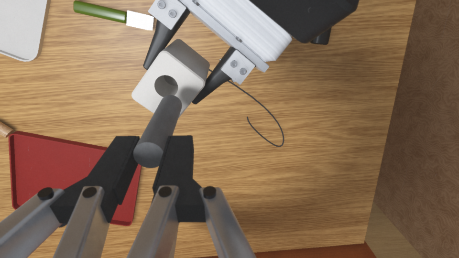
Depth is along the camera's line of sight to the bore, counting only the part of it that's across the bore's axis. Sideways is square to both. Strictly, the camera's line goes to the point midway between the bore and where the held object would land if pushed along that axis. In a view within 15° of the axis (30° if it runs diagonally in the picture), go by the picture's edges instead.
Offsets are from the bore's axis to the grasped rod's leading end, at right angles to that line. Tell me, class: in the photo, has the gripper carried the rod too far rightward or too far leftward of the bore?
It has carried it too far rightward.
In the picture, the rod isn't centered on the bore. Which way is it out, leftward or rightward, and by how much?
Rightward, 8.6 mm
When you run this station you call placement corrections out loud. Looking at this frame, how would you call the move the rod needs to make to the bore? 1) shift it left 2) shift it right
1
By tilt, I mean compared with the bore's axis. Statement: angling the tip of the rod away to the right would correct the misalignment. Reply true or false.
true
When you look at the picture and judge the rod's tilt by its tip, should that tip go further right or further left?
The tip should go further right.
